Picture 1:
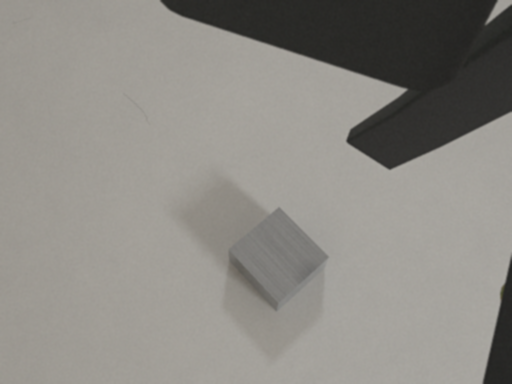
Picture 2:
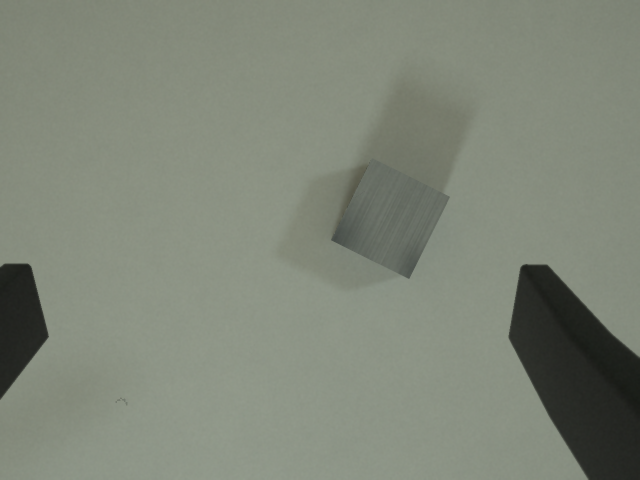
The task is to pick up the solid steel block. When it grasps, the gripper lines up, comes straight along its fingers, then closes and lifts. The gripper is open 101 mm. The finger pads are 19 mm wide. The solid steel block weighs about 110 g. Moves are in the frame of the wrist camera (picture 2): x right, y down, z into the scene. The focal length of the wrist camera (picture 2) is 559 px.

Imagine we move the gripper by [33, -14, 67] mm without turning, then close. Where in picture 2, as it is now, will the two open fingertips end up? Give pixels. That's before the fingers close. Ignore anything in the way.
[239, 237] and [542, 238]

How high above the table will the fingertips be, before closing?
18 mm

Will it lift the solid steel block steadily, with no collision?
No.

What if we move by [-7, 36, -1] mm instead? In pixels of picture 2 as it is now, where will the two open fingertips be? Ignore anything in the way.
[4, 471] and [480, 473]

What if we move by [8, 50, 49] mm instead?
[147, 451] and [484, 453]

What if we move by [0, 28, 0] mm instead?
[40, 431] and [514, 433]

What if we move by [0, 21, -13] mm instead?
[6, 421] and [538, 423]

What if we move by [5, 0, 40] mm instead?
[126, 287] and [481, 288]
